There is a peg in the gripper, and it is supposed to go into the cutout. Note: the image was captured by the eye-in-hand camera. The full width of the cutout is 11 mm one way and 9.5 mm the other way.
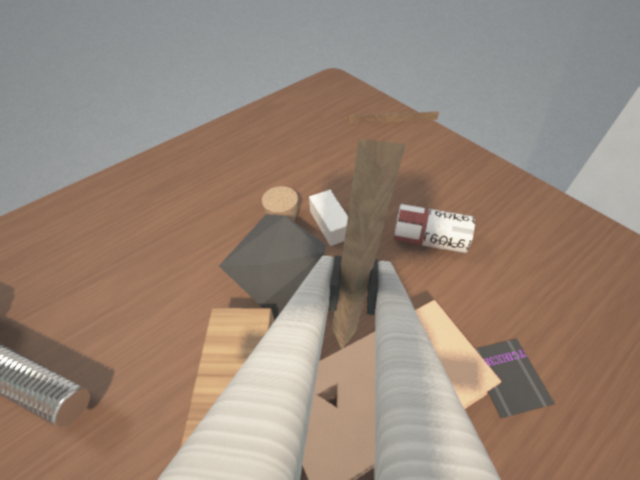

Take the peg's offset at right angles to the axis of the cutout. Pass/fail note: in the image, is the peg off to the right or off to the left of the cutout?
Off to the right
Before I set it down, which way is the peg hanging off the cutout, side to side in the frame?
Right
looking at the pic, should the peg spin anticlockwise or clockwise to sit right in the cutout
anticlockwise
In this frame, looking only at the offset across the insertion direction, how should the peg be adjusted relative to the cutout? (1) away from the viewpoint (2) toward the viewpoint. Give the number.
2
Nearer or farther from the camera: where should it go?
nearer
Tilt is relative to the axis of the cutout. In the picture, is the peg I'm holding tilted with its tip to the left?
Yes
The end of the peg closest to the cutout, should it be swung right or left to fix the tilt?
It should be swung right.
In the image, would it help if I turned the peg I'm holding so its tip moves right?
Yes
